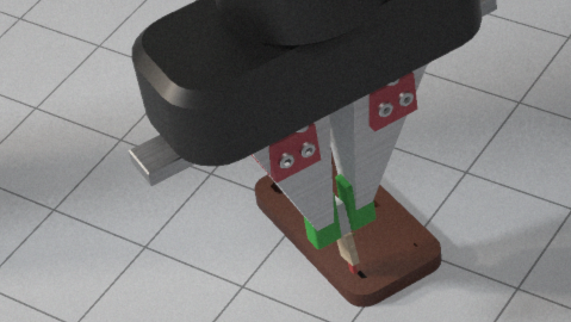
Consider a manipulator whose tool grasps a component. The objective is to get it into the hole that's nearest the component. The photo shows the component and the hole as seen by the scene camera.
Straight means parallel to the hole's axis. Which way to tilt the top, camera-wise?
Toward the camera.
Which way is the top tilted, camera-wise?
Away from the camera.
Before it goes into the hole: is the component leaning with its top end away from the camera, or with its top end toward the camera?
away
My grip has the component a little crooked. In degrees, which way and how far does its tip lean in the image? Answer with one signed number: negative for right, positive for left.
-6.8°
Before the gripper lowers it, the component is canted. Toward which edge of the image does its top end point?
Left
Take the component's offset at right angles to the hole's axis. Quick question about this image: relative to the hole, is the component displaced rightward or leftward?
It's displaced leftward.
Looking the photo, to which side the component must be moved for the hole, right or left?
Right
